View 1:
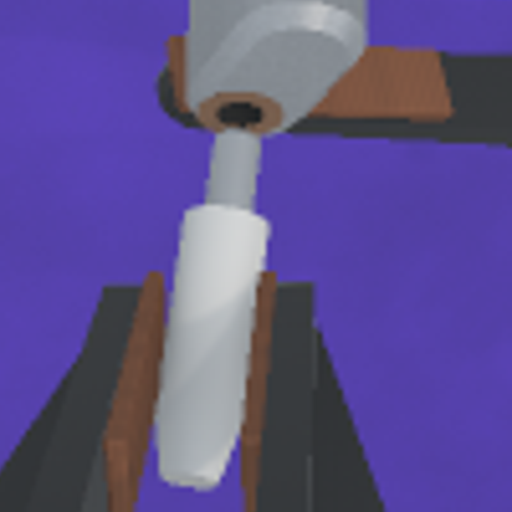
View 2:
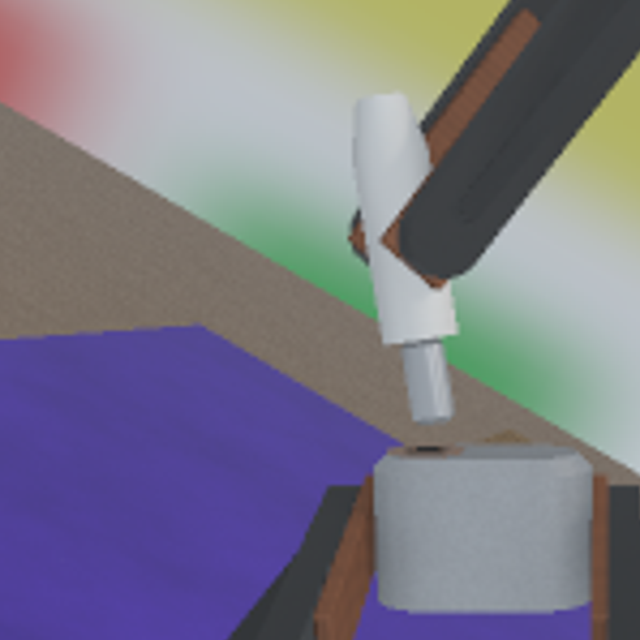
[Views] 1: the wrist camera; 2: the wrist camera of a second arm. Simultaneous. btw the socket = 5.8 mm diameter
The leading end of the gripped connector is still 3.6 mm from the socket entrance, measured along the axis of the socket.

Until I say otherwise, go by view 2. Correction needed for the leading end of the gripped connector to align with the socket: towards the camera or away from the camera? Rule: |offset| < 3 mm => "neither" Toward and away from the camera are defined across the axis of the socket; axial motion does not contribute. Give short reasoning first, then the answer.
View 2: leading end at x=434, y=423, socket at x=426, y=450
View 1: leading end at x=239, y=135, socket at x=240, y=114
Let g be the gap along the axis, d the offset away from view 2's camera, and s the offset to the right in view 2
s ≈ 1.2 mm
In view 2 it looks 3.6 mm out along the axis: 0.99 g + 0.17 d = 3.6
In view 1 it looks -0.1 mm across the axis (right is positive): -0.96 d + 0.28 s = -0.1
Solving: g = 3.6 mm, d = 0.5 mm
Answer: neither
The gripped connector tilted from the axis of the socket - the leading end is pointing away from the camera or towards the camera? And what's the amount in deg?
Towards, 5 deg
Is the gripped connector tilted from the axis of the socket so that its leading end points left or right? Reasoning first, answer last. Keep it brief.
Leading end at x=434, y=423
30 mm back along its center line: x=396, y=191
If it were straight, that would be at x=428, y=188
The difference has a component of 32.8 px left
At about 7.92 px/mm, that's 32.8 / 7.92 = 4.1 mm
Its back end leans asin(4.1 / 30) = 8° that way, so its leading end points right
Answer: Right
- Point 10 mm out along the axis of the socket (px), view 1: x=238, y=188
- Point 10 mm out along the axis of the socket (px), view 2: x=424, y=374
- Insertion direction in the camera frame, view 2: [0.00, 0.98, 0.21]
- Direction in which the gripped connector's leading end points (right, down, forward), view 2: [0.15, 0.98, 0.15]
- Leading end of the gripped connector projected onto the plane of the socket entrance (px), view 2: x=435, y=450
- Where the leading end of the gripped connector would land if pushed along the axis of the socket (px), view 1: x=239, y=108
